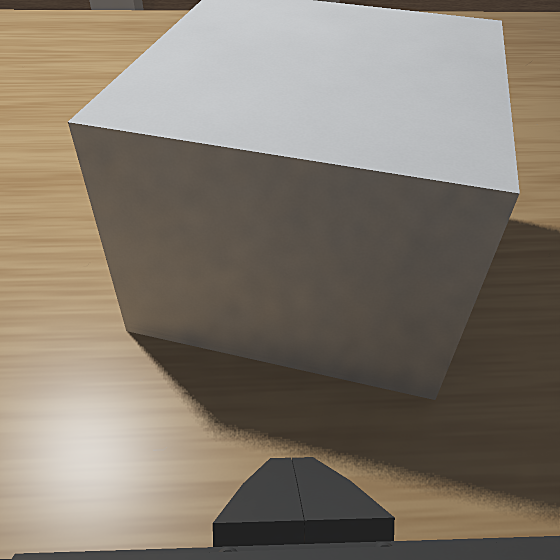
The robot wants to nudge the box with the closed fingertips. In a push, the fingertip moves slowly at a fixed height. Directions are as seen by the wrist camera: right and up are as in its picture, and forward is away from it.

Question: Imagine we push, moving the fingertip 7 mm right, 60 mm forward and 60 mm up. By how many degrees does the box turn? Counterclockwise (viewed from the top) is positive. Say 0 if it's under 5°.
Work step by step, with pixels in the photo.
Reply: The push goes from [291, 478] to [304, 285].
In the photo, it goes mostly up.
The center of mass is at [314, 175]. Projected to the push's height, it's at [308, 246].
The push's line passes through the center of mass.
Pushing up, through the center of mass, slides it with almost no turn.
Answer: 0

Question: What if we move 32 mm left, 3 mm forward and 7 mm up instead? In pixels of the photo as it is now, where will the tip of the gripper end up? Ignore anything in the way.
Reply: [189, 451]

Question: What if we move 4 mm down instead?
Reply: [291, 490]
